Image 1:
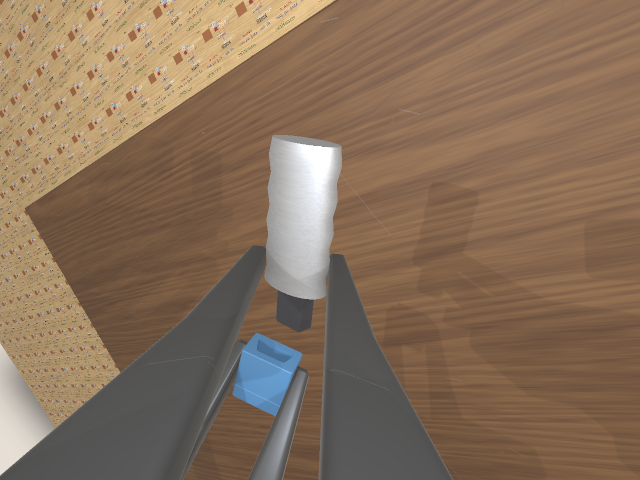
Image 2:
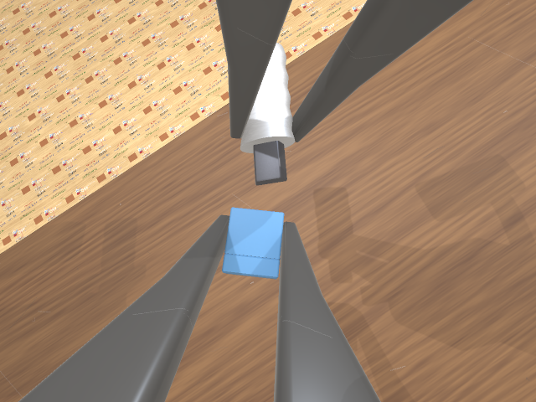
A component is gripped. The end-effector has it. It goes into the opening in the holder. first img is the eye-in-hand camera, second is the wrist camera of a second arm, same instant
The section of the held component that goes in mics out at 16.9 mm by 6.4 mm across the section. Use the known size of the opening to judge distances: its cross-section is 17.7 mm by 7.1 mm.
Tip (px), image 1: [291, 323]
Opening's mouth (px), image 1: [273, 351]
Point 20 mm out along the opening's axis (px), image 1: [283, 317]
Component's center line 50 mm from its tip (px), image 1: [300, 215]
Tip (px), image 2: [269, 181]
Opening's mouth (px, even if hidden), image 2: [258, 213]
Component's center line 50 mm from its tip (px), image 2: [263, 95]
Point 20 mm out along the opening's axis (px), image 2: [262, 174]
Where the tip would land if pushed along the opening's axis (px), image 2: [266, 215]
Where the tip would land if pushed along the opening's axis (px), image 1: [282, 352]
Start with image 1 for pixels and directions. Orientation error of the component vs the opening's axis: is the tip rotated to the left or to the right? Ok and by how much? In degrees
Right, 10 degrees
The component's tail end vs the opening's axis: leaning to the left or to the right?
Left
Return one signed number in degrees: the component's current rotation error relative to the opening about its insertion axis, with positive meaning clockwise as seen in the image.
16
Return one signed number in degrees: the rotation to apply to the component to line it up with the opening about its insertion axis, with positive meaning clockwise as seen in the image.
-16
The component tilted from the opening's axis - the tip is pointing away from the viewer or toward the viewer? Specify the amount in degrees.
Toward, 1 degree
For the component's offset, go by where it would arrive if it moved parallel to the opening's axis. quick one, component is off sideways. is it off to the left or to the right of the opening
to the right
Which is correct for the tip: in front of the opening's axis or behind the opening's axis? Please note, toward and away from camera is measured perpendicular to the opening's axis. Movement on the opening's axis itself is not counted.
Behind
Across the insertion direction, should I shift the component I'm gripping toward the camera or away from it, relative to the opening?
I should shift it toward the camera.
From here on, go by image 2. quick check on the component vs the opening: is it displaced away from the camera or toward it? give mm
away from the camera, 1.7 mm
